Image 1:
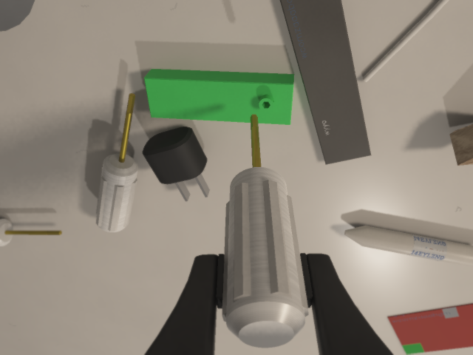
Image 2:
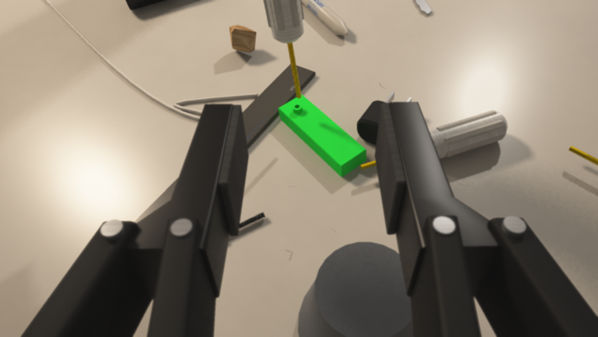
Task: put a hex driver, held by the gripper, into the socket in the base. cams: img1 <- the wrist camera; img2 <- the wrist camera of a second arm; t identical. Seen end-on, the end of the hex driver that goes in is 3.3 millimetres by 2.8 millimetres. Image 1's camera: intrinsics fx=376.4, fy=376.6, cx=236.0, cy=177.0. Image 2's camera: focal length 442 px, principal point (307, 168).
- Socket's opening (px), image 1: (266, 104)

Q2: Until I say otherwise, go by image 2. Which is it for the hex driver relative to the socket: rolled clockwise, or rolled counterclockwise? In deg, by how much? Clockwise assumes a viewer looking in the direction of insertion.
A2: Can't tell exactly from this view: somewhere between 13° clockwise and 22° counterclockwise. A closer look or another angle would help.
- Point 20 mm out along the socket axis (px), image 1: (262, 127)
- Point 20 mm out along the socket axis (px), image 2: (293, 84)

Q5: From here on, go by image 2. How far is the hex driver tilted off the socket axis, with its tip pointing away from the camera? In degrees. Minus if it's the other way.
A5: -8

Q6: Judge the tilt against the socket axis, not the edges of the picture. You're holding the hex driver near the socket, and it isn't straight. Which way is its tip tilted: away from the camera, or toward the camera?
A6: toward
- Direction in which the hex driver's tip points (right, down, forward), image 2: [0.13, 0.71, 0.69]
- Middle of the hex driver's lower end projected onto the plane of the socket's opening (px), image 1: (256, 104)
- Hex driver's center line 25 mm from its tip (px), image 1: (255, 151)

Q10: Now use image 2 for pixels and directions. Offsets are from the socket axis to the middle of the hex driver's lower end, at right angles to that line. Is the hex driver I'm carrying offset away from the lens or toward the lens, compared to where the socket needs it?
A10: It's offset toward the lens.

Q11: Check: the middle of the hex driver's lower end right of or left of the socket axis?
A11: Right
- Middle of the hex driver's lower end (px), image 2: (299, 97)
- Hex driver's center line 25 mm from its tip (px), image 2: (293, 64)
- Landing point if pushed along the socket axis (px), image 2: (300, 109)
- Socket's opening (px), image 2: (297, 106)
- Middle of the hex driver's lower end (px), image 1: (253, 116)
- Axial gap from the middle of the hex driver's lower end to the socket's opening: 1.15 cm
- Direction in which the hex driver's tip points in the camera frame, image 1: [0.01, -0.65, 0.76]

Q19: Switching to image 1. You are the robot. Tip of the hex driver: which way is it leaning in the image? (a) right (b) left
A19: b

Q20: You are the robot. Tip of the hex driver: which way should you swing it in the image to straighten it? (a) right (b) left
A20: a
